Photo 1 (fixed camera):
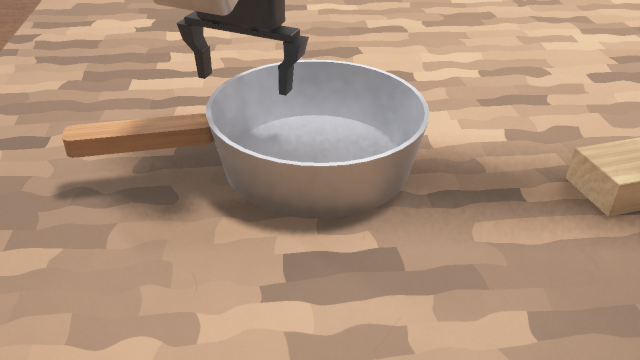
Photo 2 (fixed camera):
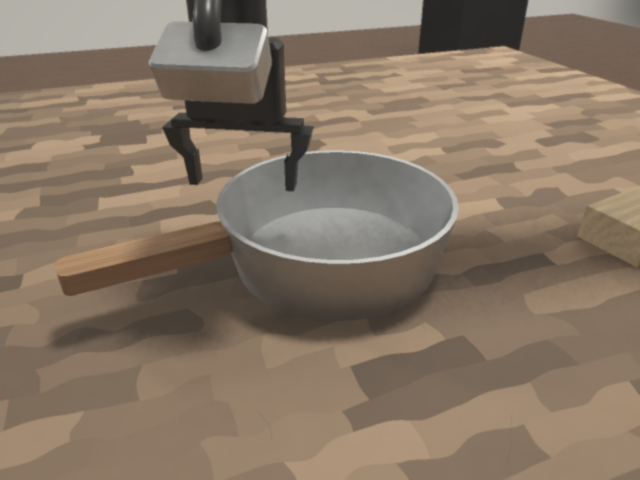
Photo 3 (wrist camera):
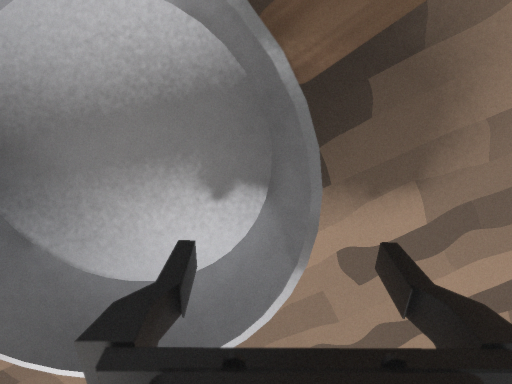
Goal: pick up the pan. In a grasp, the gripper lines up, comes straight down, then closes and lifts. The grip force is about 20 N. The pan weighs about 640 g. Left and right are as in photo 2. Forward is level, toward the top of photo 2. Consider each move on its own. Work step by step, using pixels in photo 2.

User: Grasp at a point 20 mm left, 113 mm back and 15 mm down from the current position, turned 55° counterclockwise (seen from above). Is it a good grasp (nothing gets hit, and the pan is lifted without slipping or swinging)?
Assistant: Open fingertips: [135, 318] and [232, 266]
Their height above the table: 30 mm
Way in: a finger hits the pan at [240, 239].
Answer: No

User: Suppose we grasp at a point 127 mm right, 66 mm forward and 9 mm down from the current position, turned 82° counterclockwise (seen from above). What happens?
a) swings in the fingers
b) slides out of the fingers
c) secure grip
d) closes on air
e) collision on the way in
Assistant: Open fingertips: [391, 175] and [404, 145]
Their height above the table: 36 mm
Way in: a finger hits the pan at [395, 158].
Answer: e
